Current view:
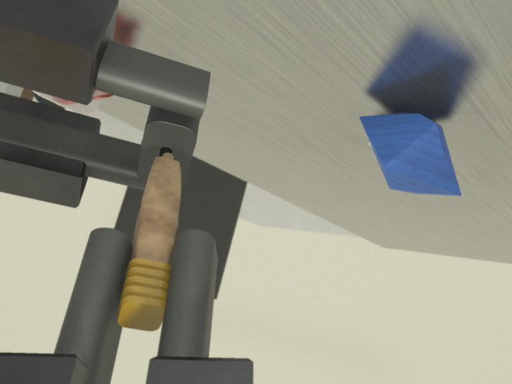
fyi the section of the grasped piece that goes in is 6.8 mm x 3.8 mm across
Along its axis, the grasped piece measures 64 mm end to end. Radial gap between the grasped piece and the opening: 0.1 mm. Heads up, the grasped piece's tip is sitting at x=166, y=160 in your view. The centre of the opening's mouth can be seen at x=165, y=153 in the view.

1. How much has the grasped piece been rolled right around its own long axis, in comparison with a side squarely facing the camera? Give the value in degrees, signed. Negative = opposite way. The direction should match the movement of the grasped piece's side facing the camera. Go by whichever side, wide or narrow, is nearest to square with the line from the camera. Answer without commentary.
6

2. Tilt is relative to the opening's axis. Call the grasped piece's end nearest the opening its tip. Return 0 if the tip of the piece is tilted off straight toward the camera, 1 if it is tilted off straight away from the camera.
1

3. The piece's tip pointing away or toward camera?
away

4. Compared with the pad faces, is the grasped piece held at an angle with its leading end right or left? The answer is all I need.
Left

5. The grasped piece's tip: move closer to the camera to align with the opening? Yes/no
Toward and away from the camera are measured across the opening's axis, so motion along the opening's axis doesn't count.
No

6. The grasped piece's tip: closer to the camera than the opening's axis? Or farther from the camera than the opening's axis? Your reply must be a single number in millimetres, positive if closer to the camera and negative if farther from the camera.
2

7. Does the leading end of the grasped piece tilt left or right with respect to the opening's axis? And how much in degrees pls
1° left

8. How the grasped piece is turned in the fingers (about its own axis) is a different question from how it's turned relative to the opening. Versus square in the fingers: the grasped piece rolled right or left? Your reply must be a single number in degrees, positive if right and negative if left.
20
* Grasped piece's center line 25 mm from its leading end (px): x=159, y=208
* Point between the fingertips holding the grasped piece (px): x=155, y=248
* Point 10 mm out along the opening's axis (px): x=161, y=175
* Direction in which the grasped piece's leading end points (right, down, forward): [-0.06, -0.63, 0.77]
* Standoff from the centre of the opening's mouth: 4 mm
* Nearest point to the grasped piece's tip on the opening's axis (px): x=163, y=162
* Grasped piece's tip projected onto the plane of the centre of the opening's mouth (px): x=168, y=151
